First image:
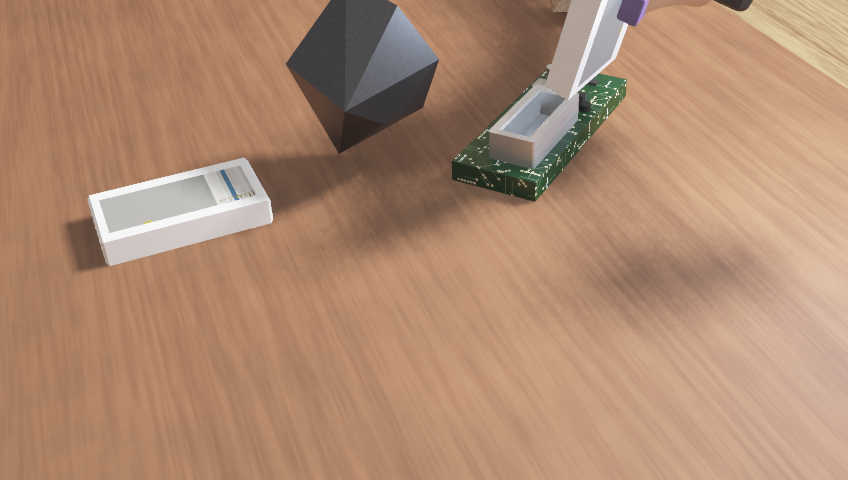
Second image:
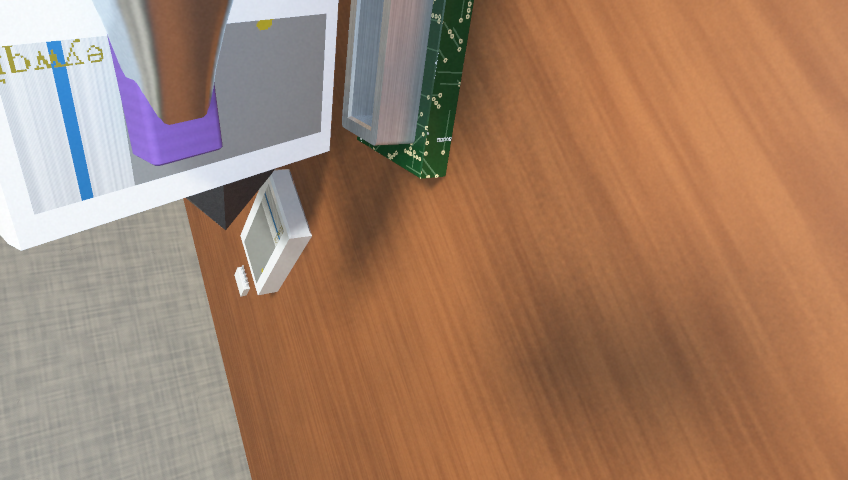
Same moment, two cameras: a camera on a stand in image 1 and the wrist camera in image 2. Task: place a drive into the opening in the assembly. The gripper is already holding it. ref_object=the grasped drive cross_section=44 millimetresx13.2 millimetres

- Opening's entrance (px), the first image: (535, 111)
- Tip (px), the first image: (580, 74)
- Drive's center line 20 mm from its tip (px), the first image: (591, 41)
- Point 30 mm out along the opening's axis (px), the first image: (536, 57)
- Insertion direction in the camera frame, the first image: [0.05, 0.81, 0.58]
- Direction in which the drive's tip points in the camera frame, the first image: [-0.15, 0.64, 0.76]
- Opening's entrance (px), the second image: (365, 51)
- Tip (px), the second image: (320, 65)
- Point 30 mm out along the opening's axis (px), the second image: (276, 46)
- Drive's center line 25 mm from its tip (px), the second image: (241, 80)
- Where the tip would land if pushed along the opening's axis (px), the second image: (404, 69)
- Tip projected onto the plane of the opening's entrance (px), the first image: (578, 122)

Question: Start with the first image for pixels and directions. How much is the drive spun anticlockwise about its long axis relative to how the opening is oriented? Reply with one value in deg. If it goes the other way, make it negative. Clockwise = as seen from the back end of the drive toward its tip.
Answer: -7

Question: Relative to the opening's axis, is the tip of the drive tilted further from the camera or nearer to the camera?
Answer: Further

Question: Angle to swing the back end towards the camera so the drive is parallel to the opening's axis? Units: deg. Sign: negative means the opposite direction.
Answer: -13

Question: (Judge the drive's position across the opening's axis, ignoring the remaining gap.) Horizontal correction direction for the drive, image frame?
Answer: left

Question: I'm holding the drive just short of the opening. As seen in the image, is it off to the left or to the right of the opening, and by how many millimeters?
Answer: To the right, 21.5 mm

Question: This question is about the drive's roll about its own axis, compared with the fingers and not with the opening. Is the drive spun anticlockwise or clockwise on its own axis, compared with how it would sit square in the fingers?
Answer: Clockwise

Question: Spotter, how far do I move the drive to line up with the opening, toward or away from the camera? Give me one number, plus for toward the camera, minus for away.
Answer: -10.3 mm

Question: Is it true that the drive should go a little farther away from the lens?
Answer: Yes

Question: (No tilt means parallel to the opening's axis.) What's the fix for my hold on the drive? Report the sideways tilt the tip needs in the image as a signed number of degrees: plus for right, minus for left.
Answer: 13°
